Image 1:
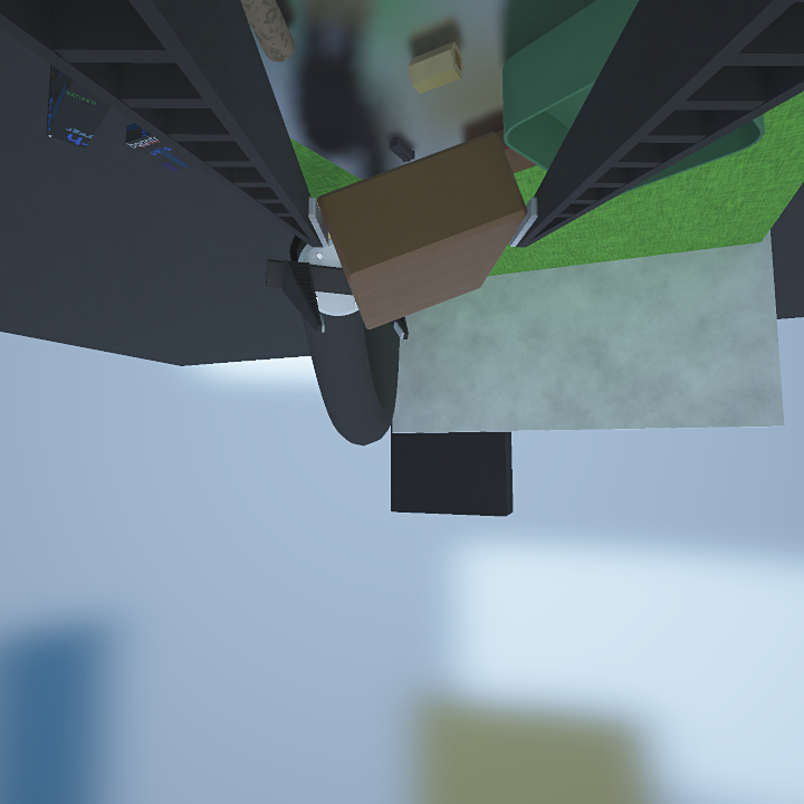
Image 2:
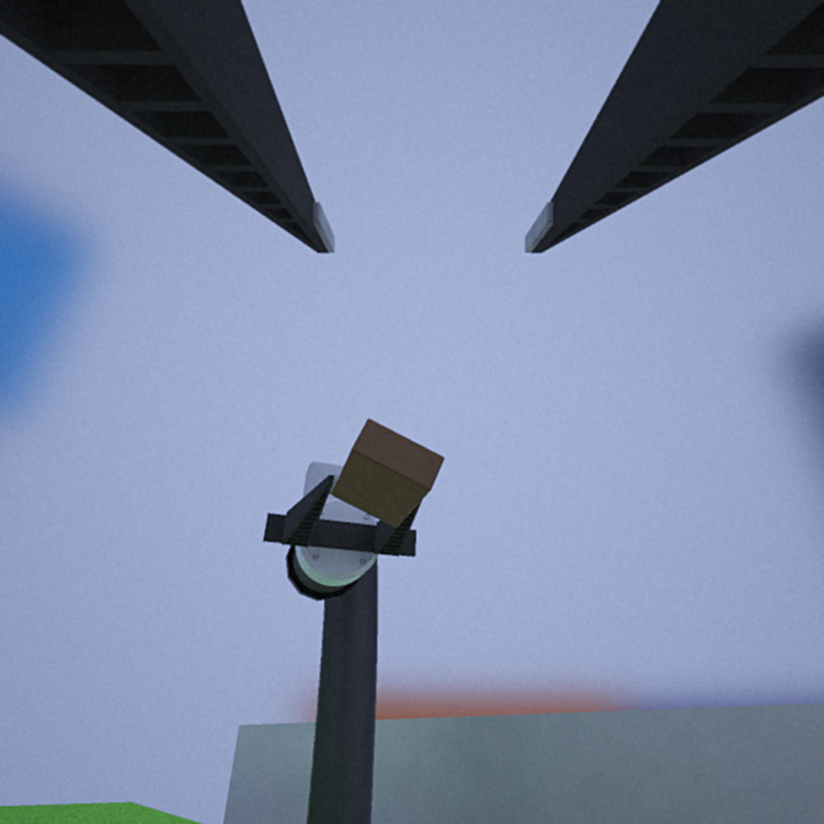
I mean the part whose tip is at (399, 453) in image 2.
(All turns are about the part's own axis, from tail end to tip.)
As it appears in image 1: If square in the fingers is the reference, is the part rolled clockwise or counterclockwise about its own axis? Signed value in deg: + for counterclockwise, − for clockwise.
21

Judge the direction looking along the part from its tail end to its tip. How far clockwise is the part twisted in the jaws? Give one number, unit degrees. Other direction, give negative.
-21

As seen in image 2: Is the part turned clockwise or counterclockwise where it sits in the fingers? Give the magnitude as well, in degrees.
clockwise, 21°
